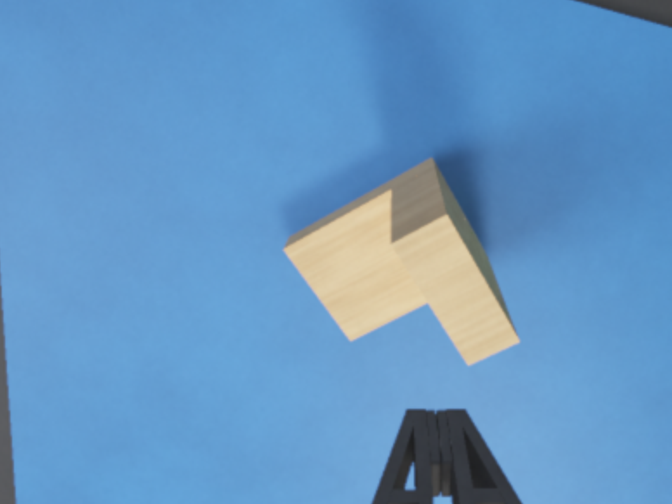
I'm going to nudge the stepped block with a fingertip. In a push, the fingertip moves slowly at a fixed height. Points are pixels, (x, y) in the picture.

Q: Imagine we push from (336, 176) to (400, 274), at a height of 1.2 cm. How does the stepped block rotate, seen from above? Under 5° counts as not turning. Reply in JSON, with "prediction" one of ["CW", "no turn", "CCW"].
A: {"prediction": "CCW"}
